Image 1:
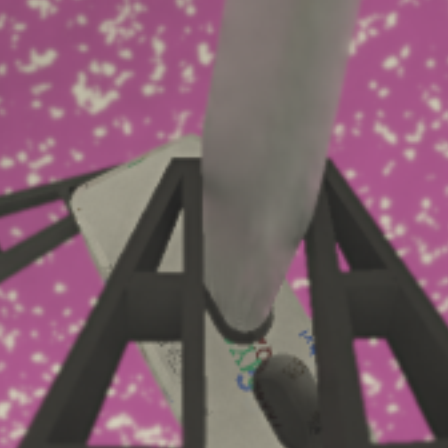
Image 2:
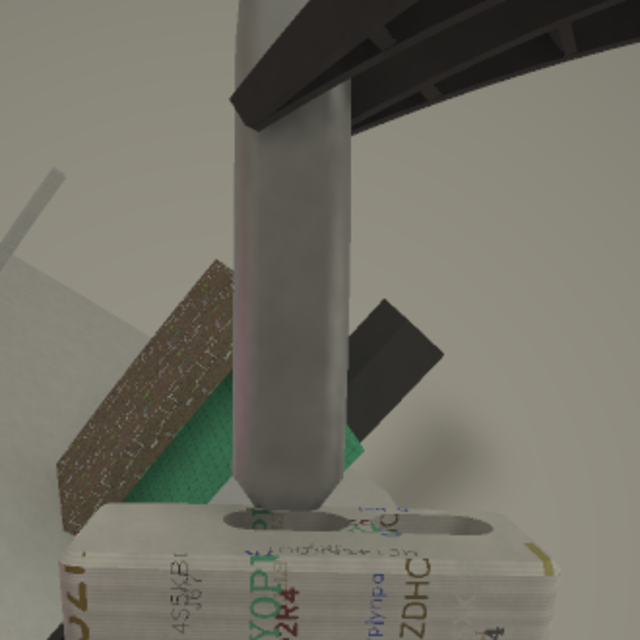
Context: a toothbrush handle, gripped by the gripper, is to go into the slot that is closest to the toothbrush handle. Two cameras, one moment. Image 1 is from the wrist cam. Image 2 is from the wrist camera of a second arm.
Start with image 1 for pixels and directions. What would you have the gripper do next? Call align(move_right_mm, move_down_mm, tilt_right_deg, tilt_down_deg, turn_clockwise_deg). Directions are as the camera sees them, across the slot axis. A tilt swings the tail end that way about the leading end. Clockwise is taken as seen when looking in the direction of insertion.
align(0.1, 0.0, 0, 0, 0)

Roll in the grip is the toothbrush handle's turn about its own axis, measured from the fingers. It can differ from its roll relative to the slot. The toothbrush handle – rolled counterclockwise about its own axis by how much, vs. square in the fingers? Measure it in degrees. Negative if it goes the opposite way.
+28

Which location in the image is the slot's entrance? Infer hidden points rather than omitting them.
(231, 294)

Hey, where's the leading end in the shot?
(231, 292)

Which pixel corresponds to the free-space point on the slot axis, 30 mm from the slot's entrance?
(244, 247)

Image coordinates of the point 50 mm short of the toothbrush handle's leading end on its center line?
(252, 194)

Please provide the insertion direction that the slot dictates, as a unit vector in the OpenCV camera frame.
[0.04, 0.40, 0.91]

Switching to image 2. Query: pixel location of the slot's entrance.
(286, 520)

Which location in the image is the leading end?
(287, 506)

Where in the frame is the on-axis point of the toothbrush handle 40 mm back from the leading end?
(292, 183)

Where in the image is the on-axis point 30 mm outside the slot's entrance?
(292, 279)

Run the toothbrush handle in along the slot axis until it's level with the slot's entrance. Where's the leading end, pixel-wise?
(286, 520)

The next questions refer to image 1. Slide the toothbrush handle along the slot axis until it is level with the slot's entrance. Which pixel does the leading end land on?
(231, 294)

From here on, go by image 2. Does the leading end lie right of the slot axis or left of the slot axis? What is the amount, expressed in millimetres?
0.0 mm
